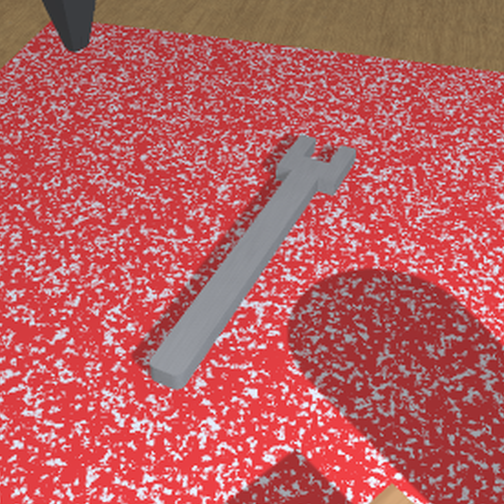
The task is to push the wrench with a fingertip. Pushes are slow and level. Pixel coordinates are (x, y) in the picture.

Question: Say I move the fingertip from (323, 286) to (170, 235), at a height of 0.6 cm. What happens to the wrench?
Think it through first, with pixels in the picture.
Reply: In the picture, it goes mostly left.
The center of mass is at (267, 232).
The push's line passes below the center of mass.
Pushing left, below the center of mass, turns it clockwise.
Answer: It slides, and turns clockwise by about 30° (seen from above).
